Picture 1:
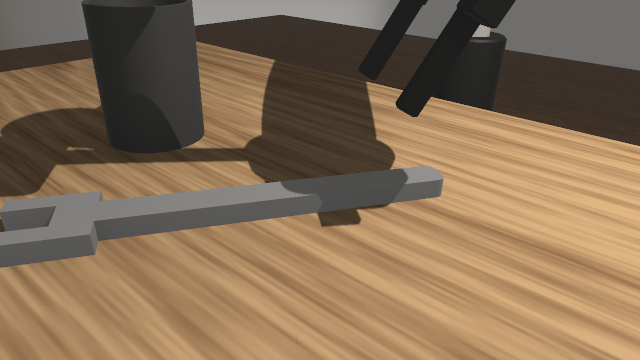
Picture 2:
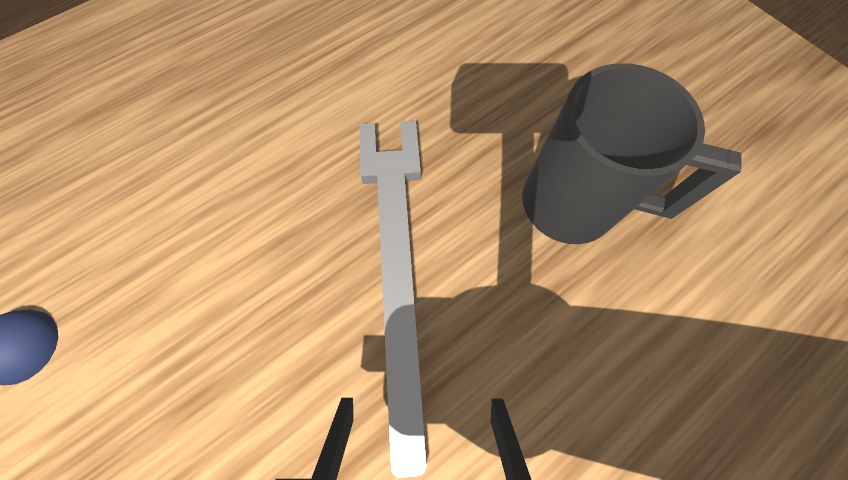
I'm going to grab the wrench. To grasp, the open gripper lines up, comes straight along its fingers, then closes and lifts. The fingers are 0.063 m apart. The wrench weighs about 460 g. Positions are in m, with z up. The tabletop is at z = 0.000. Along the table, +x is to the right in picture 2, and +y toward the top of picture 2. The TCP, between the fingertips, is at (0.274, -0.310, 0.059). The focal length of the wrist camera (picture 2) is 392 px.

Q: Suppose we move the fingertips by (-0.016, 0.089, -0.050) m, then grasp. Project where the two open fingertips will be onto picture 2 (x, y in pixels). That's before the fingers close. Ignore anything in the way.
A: (350, 257) and (446, 257)

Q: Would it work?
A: Yes.
